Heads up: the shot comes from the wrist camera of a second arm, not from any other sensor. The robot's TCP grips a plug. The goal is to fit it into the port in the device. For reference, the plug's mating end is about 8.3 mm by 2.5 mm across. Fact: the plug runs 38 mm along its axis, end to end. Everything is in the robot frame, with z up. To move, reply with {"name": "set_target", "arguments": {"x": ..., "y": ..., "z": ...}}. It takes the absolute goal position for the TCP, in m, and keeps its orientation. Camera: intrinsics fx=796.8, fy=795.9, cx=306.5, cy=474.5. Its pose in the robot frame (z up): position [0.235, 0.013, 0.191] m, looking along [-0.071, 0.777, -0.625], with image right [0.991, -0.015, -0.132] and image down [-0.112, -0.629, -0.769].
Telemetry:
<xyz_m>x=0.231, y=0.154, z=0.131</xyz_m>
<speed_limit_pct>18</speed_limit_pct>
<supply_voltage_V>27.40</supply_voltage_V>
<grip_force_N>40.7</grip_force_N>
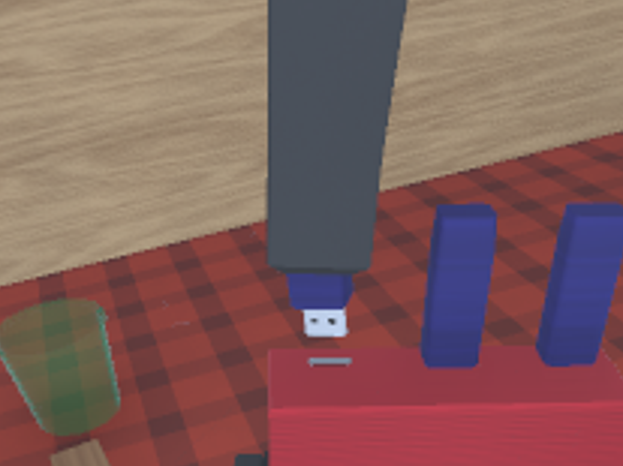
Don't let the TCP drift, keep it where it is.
{"name": "set_target", "arguments": {"x": 0.231, "y": 0.154, "z": 0.131}}
